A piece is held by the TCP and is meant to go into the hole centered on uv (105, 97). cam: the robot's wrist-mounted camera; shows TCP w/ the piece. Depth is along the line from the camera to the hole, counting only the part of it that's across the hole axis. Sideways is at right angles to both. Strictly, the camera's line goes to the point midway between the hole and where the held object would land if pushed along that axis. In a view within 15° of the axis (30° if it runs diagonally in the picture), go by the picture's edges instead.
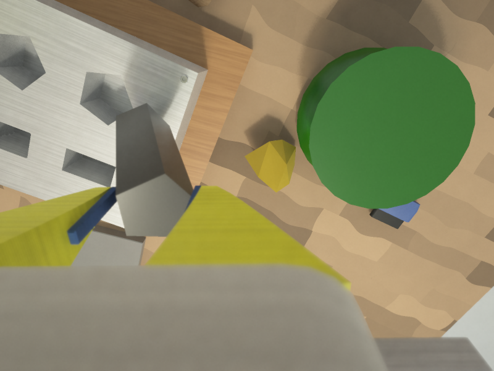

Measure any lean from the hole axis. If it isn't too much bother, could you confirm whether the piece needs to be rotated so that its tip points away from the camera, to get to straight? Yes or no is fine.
No
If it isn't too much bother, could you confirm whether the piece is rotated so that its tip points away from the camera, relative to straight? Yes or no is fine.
Yes
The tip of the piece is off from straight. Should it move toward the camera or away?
toward
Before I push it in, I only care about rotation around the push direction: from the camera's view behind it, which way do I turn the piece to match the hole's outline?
Clockwise
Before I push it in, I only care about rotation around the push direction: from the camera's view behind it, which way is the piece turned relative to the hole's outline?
Counterclockwise
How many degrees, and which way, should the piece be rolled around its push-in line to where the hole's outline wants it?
24° clockwise.
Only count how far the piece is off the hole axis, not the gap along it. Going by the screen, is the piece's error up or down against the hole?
The error is down on the screen.
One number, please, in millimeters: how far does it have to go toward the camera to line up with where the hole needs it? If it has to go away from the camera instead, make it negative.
-16.6 mm
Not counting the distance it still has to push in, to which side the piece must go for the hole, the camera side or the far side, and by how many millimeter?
To the far side, 16.6 mm.
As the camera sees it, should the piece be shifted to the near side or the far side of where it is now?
the far side
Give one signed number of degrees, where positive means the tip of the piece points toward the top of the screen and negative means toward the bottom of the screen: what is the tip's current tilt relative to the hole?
17
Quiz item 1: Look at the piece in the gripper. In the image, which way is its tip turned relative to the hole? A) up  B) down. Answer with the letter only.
A
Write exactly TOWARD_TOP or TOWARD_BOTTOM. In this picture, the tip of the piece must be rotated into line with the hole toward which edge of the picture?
TOWARD_BOTTOM
